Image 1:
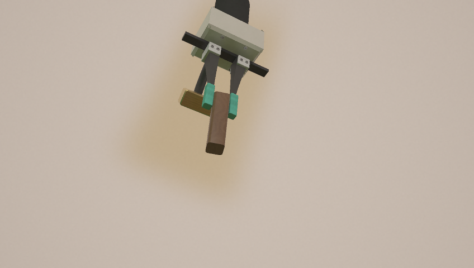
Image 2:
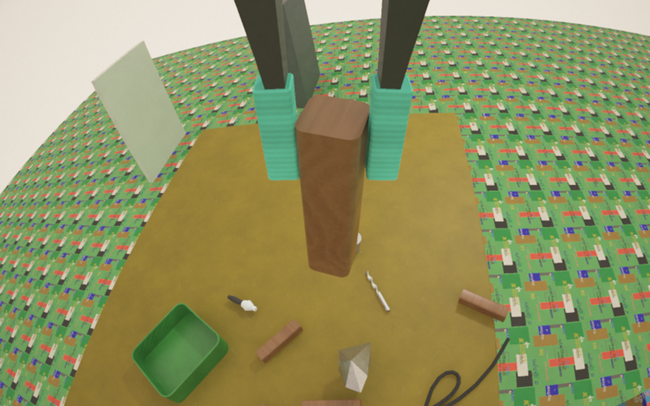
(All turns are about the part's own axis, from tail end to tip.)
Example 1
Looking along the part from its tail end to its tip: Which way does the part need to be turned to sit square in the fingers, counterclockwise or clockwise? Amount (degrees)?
counterclockwise, 16°
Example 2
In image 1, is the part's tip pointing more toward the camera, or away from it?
toward
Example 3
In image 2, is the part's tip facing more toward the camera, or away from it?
away
